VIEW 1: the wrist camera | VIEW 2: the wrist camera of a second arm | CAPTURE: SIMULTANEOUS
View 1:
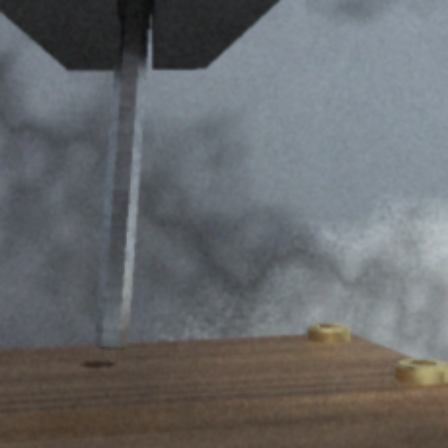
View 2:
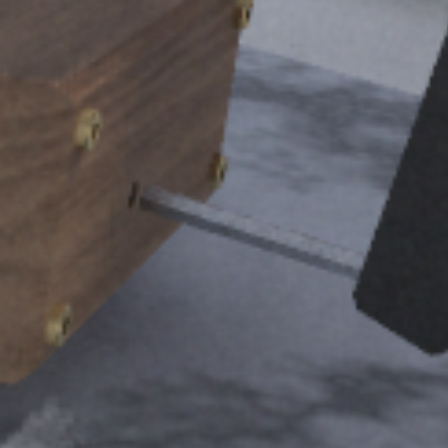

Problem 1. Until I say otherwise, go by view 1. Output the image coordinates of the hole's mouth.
(97, 364)
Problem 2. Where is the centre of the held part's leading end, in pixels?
(110, 348)
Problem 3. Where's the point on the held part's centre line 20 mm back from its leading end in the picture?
(125, 143)
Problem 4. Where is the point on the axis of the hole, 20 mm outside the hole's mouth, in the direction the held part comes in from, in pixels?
(95, 157)
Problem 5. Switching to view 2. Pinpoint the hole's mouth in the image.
(133, 194)
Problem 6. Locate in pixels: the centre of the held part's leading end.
(144, 196)
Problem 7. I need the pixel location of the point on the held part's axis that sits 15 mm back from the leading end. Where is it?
(264, 235)
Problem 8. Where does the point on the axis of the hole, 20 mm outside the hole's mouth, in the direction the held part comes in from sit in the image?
(300, 230)
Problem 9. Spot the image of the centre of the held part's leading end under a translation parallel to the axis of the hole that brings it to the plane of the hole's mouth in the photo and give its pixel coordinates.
(131, 193)
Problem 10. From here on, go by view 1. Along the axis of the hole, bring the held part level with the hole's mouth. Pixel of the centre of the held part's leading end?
(110, 364)
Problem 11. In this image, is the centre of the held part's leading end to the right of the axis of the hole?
yes
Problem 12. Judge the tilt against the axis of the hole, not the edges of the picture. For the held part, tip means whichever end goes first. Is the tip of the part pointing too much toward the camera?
Yes
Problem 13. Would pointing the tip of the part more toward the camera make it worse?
Yes
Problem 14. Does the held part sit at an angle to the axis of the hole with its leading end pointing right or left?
left
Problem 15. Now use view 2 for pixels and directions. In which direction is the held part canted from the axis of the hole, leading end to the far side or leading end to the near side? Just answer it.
far side
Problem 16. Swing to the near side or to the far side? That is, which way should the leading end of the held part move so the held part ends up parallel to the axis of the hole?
near side
